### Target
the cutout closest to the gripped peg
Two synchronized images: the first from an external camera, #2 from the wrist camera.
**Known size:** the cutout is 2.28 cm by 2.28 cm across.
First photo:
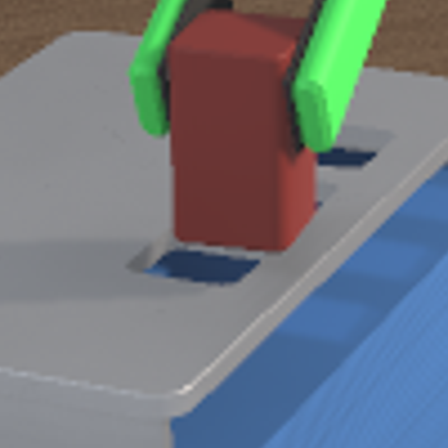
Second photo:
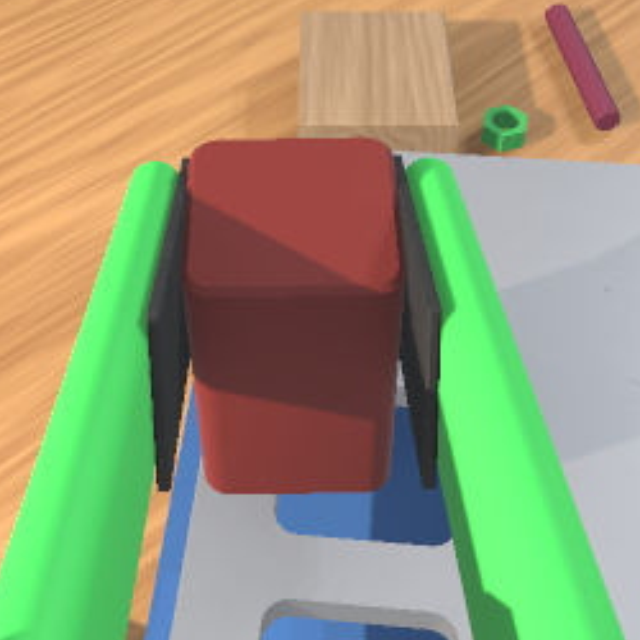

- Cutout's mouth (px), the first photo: x=201, y=255
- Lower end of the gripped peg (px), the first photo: x=245, y=226
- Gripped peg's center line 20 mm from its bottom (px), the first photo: x=244, y=125
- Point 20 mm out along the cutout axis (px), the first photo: x=199, y=156
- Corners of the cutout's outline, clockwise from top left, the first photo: x=120, y=269, x=172, y=225, x=281, y=242, x=232, y=287
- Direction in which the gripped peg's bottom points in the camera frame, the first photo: [0.00, 0.93, 0.37]
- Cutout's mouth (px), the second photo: x=368, y=458
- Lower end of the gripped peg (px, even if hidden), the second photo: x=296, y=416
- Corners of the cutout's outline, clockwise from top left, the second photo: x=289, y=378, x=457, y=391, x=458, y=548, x=271, y=532
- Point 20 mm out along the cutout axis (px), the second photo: x=373, y=365
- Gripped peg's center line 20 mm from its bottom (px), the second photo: x=294, y=316
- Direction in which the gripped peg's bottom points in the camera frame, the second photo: [0.02, 0.73, 0.68]
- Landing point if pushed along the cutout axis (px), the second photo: x=297, y=449
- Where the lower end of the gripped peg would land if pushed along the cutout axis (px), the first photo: x=246, y=264
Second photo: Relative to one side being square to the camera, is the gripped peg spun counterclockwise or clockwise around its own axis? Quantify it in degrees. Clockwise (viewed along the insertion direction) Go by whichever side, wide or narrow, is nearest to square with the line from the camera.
0 degrees
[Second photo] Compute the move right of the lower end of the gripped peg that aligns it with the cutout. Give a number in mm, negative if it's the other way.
9.3
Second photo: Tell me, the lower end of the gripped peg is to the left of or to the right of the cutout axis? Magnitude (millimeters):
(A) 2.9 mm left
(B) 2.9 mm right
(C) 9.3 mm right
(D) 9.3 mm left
D
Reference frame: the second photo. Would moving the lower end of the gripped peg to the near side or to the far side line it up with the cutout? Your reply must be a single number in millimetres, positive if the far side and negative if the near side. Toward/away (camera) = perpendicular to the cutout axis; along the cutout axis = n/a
-1.0
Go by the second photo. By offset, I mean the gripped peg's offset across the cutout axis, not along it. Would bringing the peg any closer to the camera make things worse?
No
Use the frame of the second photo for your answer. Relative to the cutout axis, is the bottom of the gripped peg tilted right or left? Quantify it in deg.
0 degrees
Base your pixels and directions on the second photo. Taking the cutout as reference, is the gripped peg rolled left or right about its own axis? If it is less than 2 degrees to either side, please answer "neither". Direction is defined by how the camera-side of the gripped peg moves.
Right
